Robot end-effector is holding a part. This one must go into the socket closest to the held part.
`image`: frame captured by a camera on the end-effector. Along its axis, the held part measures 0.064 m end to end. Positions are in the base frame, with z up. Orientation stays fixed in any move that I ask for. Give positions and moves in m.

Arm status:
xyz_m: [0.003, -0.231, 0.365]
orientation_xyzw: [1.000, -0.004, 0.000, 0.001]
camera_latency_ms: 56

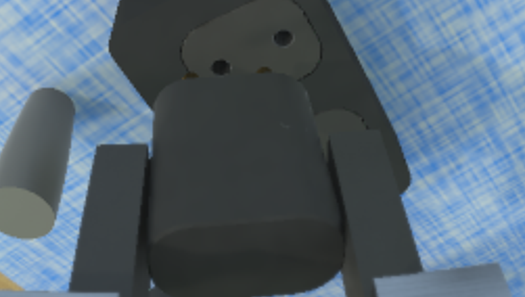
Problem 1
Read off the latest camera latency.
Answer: 56 ms
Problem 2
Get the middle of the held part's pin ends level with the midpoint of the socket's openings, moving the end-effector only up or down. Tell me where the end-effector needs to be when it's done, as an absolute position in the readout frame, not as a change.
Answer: [0.003, -0.231, 0.357]
